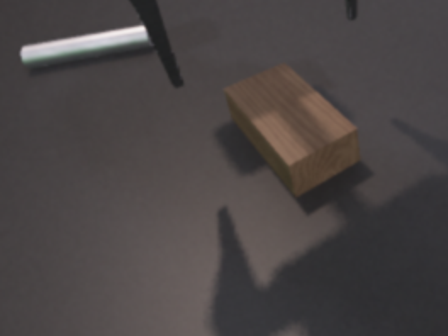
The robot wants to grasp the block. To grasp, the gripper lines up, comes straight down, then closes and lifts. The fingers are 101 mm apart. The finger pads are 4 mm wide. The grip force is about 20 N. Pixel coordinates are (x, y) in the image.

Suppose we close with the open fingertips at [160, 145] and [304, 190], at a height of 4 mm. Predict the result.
A finger catches its edge, and pushes it aside.
